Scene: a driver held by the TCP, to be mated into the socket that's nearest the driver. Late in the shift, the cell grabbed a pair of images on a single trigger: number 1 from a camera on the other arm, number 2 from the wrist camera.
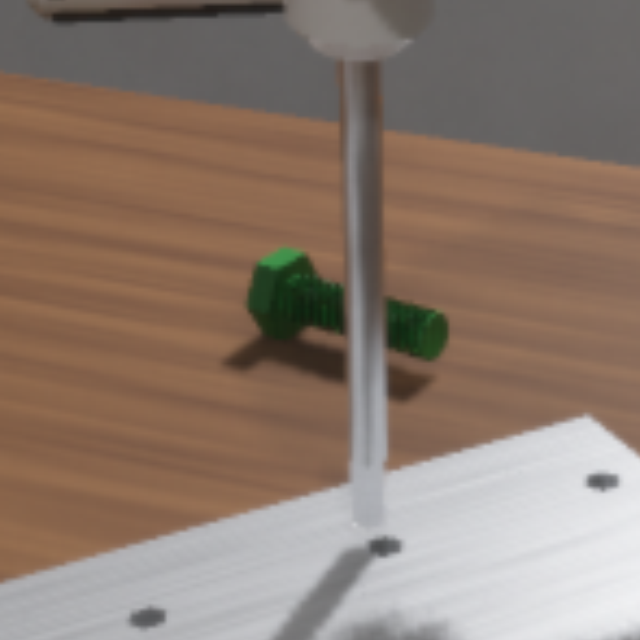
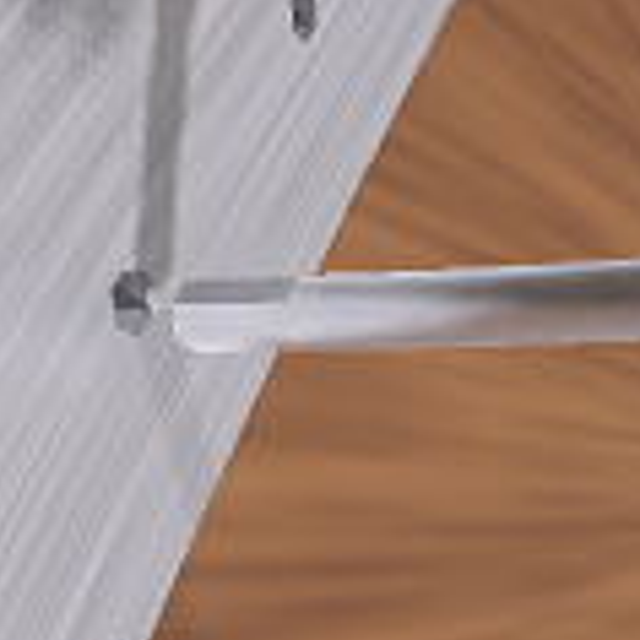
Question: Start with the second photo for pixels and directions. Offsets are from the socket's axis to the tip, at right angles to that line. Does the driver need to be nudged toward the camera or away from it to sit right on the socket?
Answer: Toward it
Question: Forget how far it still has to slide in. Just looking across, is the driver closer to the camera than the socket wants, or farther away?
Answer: farther away
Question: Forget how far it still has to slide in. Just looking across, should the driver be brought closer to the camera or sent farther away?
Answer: closer
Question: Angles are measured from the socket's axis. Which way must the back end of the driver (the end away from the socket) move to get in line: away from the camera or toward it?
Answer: Away from the camera
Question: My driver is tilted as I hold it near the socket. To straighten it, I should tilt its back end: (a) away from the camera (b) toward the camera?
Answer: a
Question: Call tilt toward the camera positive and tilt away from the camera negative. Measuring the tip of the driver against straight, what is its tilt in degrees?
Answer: -4°
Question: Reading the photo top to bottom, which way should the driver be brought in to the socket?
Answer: Toward the top
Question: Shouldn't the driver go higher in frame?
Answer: Yes
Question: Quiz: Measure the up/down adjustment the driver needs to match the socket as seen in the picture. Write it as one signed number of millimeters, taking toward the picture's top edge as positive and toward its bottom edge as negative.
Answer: +0.9 mm
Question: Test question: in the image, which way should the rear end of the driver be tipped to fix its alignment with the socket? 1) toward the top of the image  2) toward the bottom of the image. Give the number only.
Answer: 2
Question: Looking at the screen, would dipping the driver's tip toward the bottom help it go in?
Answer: No
